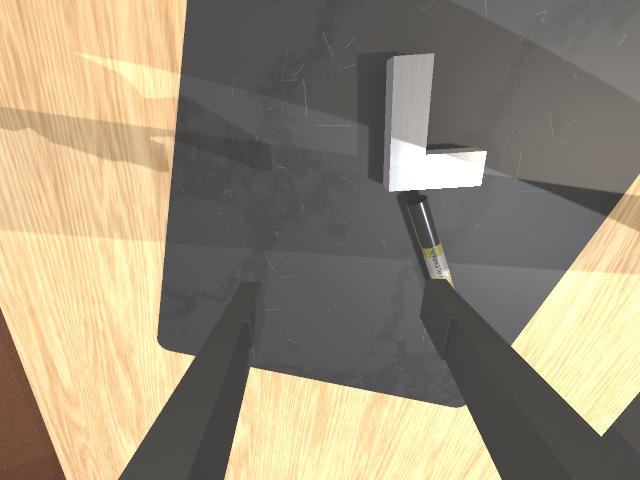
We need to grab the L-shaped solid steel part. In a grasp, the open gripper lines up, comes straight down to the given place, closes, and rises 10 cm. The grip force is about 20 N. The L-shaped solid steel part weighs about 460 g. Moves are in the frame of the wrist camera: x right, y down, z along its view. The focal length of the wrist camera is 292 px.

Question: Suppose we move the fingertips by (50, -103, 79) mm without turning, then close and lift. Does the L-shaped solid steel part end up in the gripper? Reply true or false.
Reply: true
